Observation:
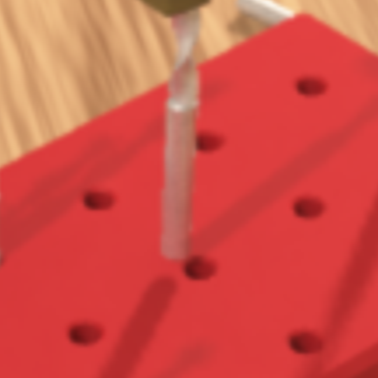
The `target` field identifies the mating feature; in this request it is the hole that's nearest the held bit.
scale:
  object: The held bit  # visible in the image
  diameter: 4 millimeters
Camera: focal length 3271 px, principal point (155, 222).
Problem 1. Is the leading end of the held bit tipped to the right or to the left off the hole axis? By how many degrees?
left, 1°
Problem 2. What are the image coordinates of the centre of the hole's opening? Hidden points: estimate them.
(199, 267)
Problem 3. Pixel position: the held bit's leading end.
(175, 253)
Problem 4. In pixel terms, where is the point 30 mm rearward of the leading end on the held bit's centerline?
(183, 67)
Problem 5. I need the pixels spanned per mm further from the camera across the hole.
4.6
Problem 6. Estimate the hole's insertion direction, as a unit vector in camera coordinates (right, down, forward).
[-0.01, 0.79, 0.61]
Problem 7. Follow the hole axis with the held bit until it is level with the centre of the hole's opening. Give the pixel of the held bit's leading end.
(175, 263)
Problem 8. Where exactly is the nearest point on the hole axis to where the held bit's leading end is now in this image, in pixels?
(199, 257)
